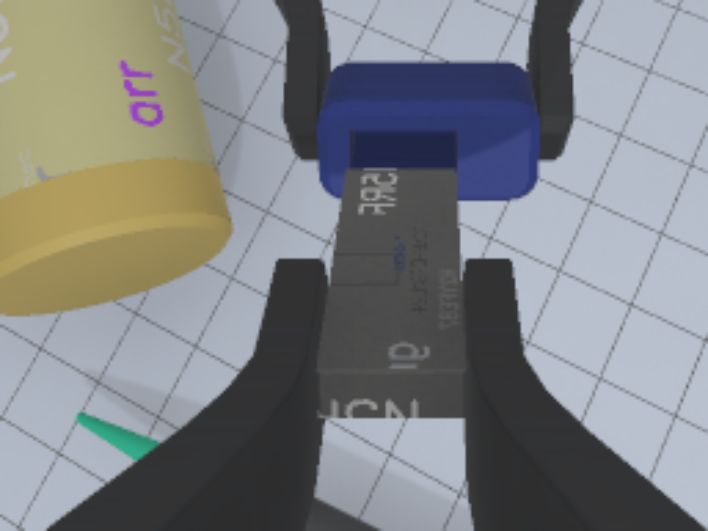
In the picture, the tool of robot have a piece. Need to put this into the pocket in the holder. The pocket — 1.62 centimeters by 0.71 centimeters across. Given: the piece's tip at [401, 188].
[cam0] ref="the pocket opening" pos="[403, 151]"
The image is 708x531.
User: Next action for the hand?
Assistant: It's lined up and straight, so slide it straight in.

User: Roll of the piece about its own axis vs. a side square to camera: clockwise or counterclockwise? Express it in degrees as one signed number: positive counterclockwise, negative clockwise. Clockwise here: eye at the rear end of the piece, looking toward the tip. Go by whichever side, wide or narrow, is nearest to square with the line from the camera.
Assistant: 3

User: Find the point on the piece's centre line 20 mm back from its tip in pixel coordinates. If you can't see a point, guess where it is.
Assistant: [397, 269]

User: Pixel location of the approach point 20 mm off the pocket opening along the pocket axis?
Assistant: [399, 221]

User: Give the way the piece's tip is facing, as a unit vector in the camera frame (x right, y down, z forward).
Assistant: [-0.01, -0.35, 0.94]

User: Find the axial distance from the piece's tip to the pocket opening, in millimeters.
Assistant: 11
